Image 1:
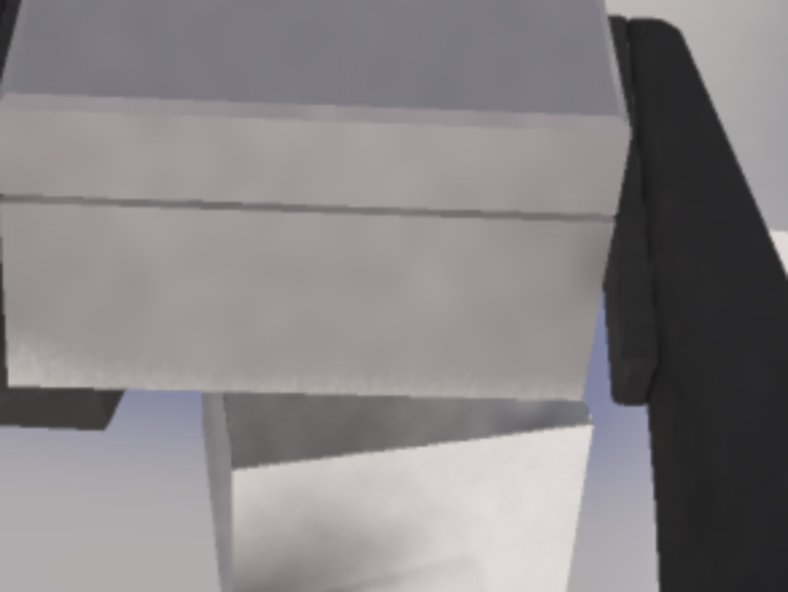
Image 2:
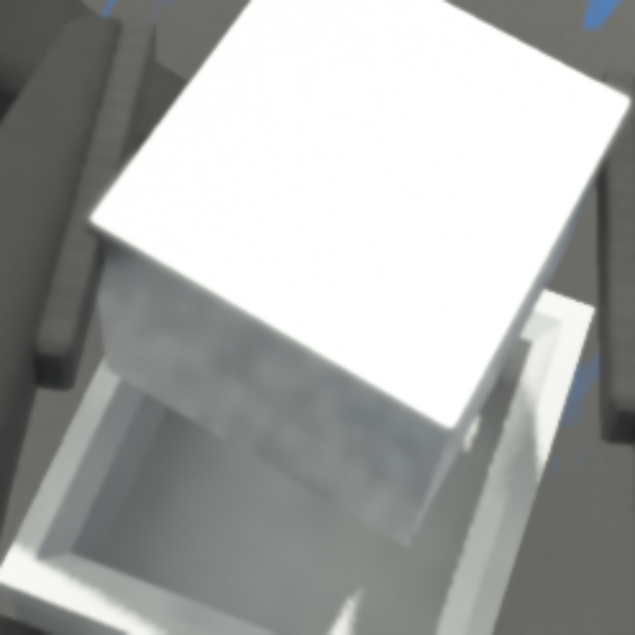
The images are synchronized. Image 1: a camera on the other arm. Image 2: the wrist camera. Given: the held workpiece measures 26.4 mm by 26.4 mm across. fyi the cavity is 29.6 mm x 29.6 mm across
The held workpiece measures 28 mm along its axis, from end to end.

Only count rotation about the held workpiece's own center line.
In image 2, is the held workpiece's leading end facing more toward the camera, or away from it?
Away

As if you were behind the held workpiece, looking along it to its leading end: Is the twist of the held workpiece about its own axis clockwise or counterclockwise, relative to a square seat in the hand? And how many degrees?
Clockwise, 24 degrees

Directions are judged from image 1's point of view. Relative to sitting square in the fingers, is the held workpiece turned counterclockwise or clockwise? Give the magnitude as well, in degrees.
Counterclockwise, 24 degrees

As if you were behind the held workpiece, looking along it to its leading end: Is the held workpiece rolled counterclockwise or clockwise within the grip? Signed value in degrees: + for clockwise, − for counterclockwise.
24
